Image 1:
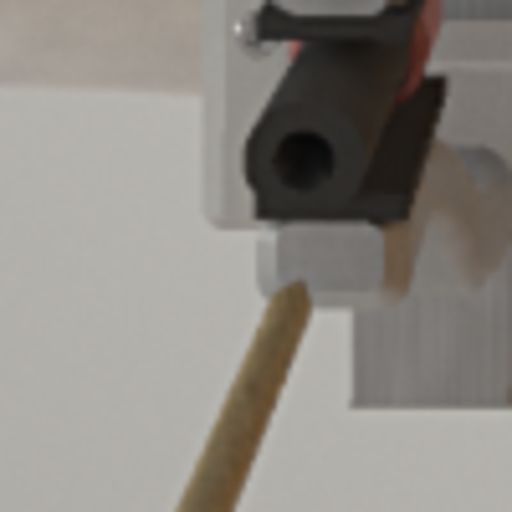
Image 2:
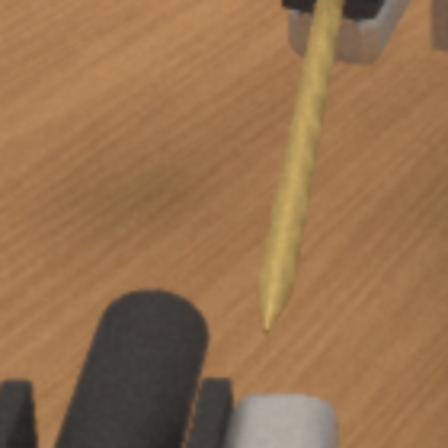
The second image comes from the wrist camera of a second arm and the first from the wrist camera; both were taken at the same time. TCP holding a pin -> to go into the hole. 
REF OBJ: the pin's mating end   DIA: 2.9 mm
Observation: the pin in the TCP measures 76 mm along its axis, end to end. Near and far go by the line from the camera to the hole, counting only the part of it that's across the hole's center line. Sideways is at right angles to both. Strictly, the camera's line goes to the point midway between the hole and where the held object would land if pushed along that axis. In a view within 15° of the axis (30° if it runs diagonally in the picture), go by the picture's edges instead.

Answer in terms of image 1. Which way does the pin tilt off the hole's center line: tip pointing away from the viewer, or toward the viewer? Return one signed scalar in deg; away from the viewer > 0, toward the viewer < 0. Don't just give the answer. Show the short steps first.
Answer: Tip at [301, 282]
30 mm back along its center line: [212, 494]
If it were straight, that would be at [212, 494]
The difference has a component of 0.0 px away from the viewer
At about 18.25 px/mm, that's 0.0 / 18.25 = 0.0 mm
Its rear end leans asin(0.0 / 30) = 0° that way
Final answer: 0

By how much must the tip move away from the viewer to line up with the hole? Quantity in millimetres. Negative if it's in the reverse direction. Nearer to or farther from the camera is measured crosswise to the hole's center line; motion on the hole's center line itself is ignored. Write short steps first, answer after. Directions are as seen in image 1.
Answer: Image 1: tip at [301, 282], hole at [303, 160]
Image 2: tip at [266, 332], hole at [153, 335]
Let g be the gap along the axis, d the offset away from image 1's camera, and s the offset to the right in image 1
s ≈ 3.2 mm
In image 1 it looks 7.1 mm out along the axis: 0.34 g + 0.94 d - 0.03 s = 7.1
In image 2 it looks 1.9 mm out along the axis: 0.68 g + 0.47 d - 0.56 s = 1.9
Solving: g = 0.2 mm, d = 7.6 mm
Final answer: -7.6

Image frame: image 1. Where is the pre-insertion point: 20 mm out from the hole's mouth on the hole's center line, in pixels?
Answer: [249, 272]

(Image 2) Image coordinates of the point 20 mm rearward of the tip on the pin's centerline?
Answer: [298, 166]

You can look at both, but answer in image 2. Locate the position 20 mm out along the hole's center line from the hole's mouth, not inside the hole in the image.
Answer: [203, 168]

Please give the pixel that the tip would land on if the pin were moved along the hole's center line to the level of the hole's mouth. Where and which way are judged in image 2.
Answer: [266, 333]

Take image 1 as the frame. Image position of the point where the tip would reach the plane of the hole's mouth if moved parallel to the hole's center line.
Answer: [301, 281]
